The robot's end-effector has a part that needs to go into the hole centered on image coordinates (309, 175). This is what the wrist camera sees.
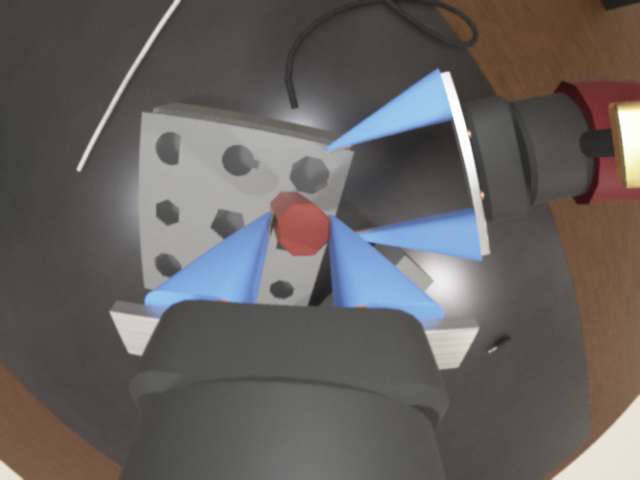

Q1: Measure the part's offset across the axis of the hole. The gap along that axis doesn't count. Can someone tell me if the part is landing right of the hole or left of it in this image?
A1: It's landing left of it.
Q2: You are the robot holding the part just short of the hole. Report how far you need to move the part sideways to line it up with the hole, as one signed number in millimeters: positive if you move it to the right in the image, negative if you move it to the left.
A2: +12.5 mm
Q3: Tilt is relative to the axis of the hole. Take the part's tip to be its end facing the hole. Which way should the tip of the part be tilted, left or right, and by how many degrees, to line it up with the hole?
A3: Right, 9 degrees
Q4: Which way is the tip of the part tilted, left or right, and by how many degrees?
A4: Left, 9 degrees
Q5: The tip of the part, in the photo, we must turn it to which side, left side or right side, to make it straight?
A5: right
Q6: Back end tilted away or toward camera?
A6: toward
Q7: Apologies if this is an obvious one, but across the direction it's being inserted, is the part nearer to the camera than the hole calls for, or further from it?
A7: further
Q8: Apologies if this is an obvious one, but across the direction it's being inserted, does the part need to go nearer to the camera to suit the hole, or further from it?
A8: nearer
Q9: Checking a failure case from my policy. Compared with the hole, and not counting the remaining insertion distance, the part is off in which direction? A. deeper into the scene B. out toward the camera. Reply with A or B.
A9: A
